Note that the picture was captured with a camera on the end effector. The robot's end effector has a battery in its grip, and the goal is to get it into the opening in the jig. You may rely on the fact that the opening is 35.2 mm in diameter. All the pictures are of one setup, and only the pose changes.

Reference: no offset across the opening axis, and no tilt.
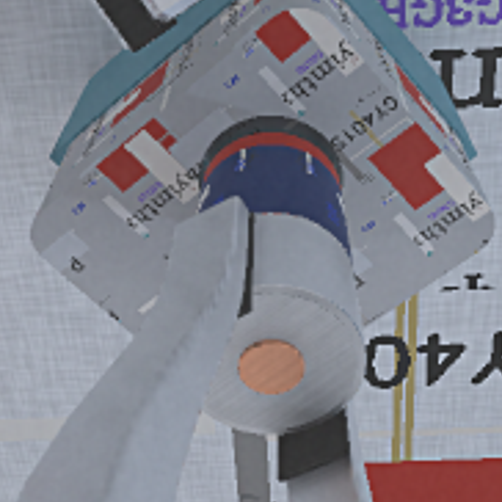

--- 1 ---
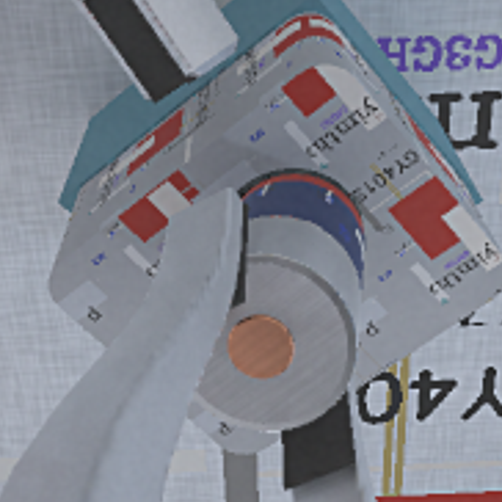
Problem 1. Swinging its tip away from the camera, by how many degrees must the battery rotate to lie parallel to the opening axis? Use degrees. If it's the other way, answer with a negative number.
-14
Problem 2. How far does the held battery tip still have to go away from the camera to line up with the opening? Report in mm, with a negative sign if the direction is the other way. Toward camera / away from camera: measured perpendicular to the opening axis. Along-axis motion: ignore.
0.3
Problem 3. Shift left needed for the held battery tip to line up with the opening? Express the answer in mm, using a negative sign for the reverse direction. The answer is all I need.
0.9
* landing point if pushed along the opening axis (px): (294, 231)

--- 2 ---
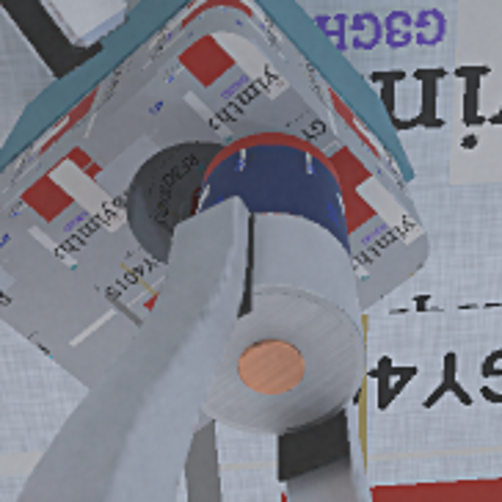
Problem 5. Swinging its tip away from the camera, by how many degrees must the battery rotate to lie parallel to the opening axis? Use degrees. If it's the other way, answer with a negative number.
1
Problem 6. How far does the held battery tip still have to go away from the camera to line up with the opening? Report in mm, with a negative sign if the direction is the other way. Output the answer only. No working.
3.9
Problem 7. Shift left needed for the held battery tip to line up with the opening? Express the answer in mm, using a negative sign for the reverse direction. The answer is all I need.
16.8
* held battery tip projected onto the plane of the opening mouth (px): (270, 193)

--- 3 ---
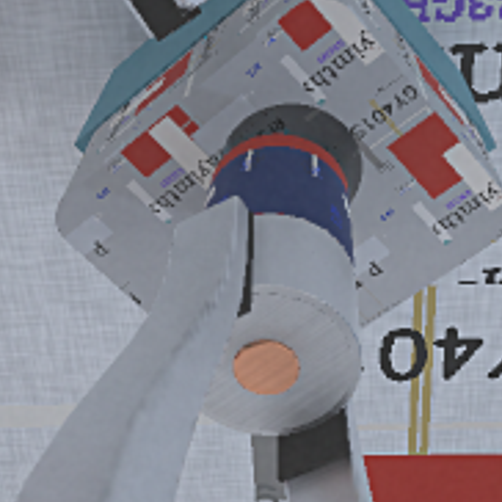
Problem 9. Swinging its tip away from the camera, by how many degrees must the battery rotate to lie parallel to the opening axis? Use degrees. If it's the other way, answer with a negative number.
0
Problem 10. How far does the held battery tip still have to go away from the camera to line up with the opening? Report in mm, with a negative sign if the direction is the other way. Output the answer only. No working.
-1.6
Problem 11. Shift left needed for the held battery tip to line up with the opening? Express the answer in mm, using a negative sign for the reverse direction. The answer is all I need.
-2.8
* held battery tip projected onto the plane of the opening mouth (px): (279, 175)

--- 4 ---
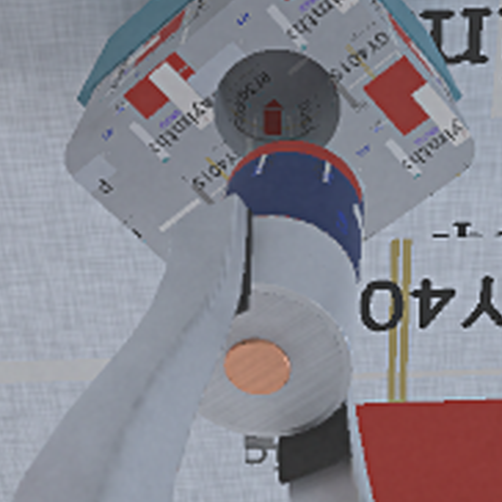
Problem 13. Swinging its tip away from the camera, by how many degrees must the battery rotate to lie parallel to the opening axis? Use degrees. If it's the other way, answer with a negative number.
-2
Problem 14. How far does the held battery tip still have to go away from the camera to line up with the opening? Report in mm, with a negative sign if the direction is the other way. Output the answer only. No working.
-6.5
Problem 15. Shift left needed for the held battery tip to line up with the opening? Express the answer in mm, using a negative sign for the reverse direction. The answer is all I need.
3.5
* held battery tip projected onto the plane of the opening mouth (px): (290, 131)

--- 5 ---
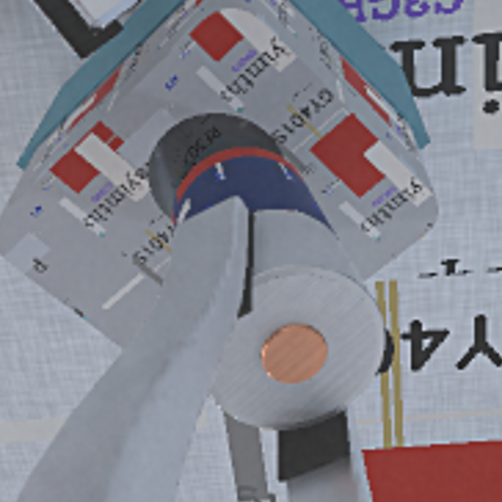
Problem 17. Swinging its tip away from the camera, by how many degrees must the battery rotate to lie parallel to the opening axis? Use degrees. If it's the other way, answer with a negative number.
-7
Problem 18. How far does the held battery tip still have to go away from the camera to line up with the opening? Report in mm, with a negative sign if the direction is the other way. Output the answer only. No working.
-0.8
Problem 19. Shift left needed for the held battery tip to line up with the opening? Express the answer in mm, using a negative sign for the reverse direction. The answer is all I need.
6.6
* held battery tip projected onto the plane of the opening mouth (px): (243, 182)

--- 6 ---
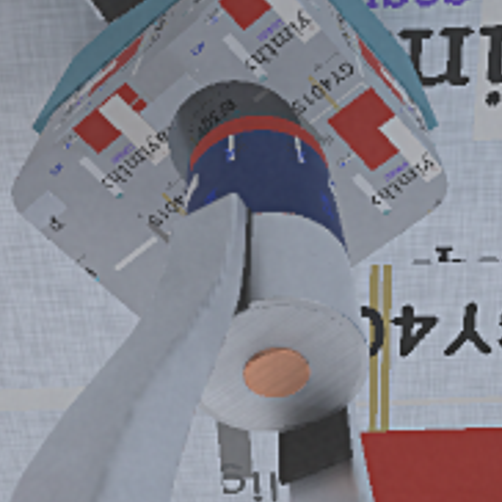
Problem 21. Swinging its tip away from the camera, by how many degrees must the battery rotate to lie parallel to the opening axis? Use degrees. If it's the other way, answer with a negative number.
6
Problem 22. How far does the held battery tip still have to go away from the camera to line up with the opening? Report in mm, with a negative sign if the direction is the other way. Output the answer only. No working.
3.4
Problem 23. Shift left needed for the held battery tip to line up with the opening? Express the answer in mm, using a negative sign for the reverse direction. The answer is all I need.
5.6
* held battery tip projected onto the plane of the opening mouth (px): (258, 133)

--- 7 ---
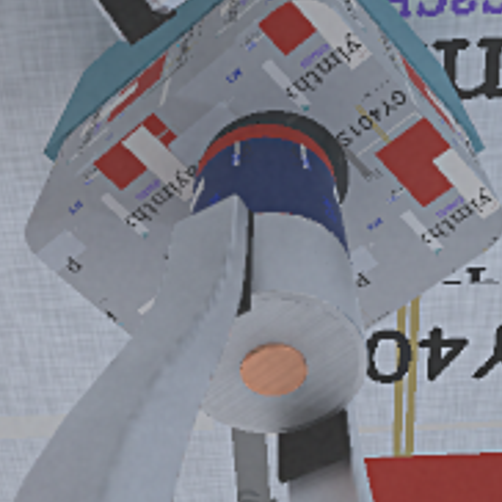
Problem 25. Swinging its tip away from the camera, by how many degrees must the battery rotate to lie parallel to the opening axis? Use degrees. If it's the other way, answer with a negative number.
2
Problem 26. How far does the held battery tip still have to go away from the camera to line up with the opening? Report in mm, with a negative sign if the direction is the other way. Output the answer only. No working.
-1.3
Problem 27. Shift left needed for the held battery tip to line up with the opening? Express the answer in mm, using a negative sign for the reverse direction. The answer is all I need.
-2.3
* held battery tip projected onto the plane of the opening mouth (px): (264, 184)
